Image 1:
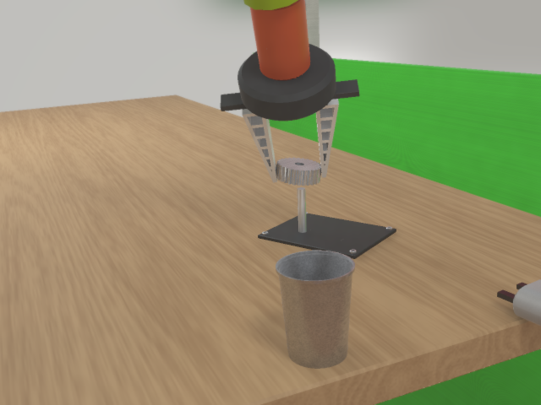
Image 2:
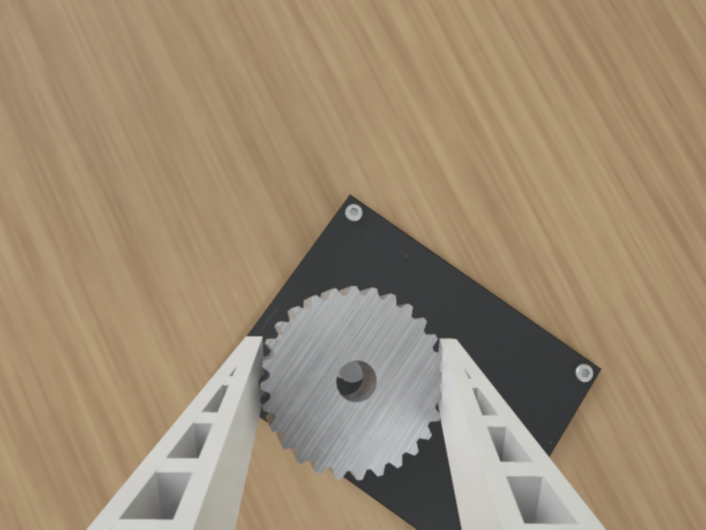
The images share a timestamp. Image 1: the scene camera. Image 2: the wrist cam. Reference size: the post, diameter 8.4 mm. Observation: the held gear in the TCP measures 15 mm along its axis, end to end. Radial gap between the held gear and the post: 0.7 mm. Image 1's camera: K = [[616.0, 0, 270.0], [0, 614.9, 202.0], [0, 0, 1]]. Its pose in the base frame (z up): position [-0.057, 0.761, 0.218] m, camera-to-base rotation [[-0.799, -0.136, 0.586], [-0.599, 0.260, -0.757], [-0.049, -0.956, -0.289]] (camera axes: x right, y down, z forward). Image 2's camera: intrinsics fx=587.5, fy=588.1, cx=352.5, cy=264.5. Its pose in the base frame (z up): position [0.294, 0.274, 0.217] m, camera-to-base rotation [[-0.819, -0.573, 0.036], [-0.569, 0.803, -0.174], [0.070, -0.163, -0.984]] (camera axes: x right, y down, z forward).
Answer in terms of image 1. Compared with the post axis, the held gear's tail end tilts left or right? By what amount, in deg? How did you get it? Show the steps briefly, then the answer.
Leading end at [297, 178]
10 mm back along its center line: [298, 169]
If it were straight, that would be at [297, 168]
The difference has a component of 1.3 px right
At about 1.01 px/mm, that's 1.3 / 1.01 = 1.3 mm
Its tail end leans asin(1.3 / 10) = 7° that way, so its leading end points left
=> 7° right
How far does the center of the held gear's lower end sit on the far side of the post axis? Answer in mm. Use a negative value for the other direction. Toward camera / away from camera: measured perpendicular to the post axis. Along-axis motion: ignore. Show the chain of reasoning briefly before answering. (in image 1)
Leading end at [297, 178], post at [301, 188]
Gap along the axis ≈ 11.2 mm
Pushed straight on, it lands at [298, 189]
Its miss has a component of 0.6 px towards the camera
Scale that way ≈ 0.27 px/mm
Offset = 0.6 / 0.27 = 2.2 mm
=> -2.2
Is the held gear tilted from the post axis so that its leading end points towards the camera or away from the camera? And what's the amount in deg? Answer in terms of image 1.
3° away
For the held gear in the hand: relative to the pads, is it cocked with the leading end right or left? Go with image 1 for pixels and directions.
left
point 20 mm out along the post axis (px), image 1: [300, 169]
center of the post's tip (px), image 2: [352, 367]
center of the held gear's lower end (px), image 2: [344, 376]
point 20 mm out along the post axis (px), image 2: [358, 367]
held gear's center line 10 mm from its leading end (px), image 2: [352, 379]
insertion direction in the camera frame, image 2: [-0.07, 0.16, 0.98]
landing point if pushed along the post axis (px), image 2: [342, 375]
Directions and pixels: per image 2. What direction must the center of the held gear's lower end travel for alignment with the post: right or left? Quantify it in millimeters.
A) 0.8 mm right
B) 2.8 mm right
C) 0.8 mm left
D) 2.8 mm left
B
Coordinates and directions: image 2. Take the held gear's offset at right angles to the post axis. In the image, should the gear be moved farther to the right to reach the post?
Yes
